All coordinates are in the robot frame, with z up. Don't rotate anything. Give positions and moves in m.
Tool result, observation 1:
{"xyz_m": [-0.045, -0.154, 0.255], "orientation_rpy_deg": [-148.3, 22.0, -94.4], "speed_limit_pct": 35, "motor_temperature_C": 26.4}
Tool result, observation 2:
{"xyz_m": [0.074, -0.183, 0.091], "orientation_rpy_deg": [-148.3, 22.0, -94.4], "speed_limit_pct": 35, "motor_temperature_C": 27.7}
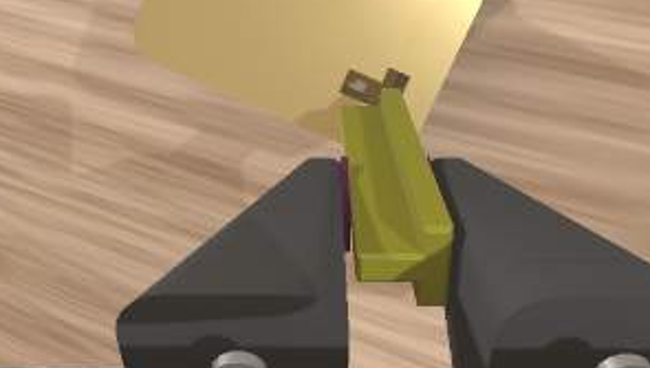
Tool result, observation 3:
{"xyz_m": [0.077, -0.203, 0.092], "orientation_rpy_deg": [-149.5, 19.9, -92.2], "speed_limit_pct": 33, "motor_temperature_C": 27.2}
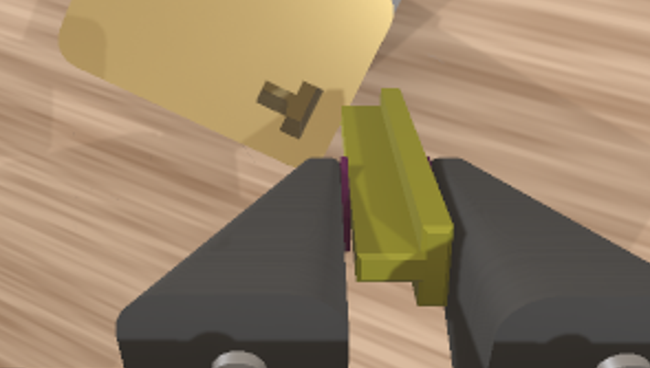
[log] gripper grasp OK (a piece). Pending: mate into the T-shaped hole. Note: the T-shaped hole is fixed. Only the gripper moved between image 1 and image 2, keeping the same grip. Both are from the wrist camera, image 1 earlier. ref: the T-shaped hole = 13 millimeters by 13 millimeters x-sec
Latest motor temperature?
27.2 C
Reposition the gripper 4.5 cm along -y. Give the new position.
[0.077, -0.248, 0.092]
